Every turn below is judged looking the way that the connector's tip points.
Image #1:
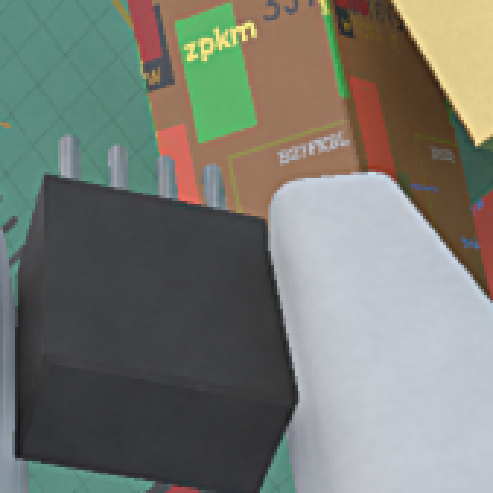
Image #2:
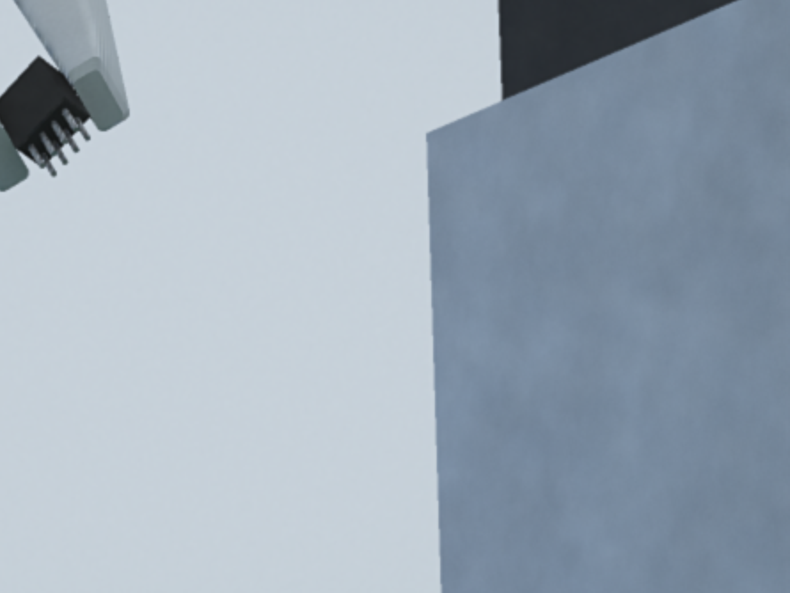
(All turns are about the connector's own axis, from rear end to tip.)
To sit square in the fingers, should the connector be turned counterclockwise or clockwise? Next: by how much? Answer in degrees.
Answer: 20 degrees counterclockwise
